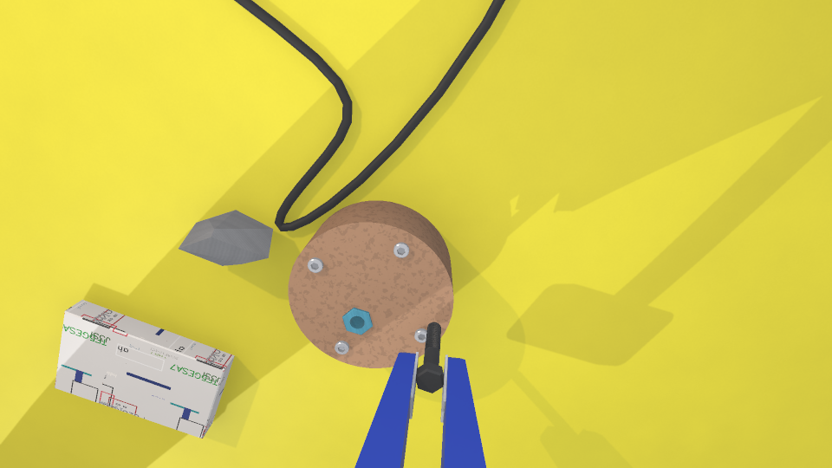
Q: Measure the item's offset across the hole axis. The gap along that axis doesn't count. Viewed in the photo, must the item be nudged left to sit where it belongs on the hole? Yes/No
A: Yes
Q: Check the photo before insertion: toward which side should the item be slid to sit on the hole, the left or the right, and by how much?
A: The left, 33 mm
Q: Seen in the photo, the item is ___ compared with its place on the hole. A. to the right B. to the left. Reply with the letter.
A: A
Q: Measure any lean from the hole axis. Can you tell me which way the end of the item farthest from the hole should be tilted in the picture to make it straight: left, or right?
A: Right
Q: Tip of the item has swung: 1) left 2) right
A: 2
